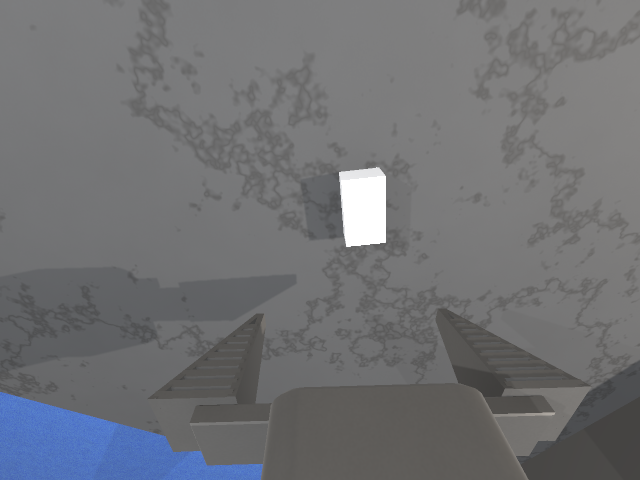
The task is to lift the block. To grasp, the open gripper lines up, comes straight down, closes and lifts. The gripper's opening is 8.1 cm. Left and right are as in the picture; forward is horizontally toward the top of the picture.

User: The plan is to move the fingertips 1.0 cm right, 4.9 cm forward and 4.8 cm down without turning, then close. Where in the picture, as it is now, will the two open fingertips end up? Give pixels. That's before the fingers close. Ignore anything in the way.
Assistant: [289, 186] and [439, 182]

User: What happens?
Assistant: It's held firmly, and lifts cleanly.
